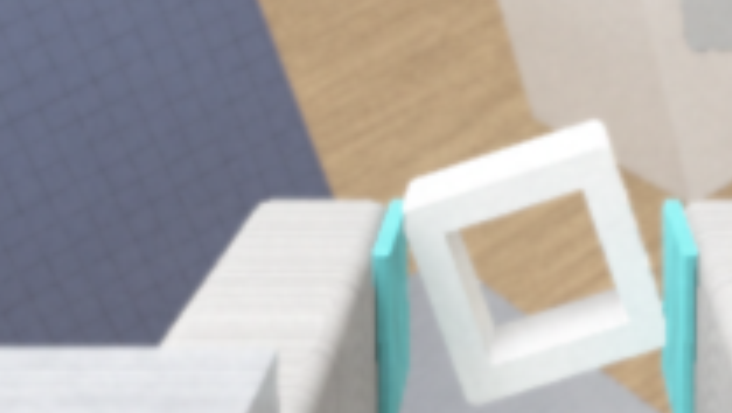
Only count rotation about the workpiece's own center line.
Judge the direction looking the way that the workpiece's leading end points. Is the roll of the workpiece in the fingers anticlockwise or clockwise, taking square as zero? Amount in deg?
anticlockwise, 18.6 degrees
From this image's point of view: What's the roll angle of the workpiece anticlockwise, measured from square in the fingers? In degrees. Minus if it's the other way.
18.6
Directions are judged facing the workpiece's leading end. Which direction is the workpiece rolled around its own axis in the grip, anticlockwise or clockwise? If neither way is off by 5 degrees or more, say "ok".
clockwise
